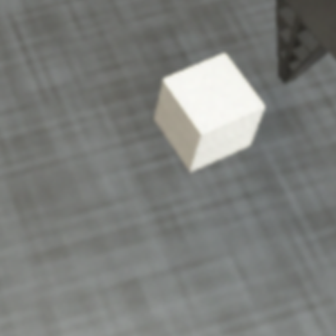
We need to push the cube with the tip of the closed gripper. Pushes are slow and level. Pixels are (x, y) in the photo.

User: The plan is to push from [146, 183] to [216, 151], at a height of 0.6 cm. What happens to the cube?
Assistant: It slides, and turns counterclockwise by about 25° (seen from above).
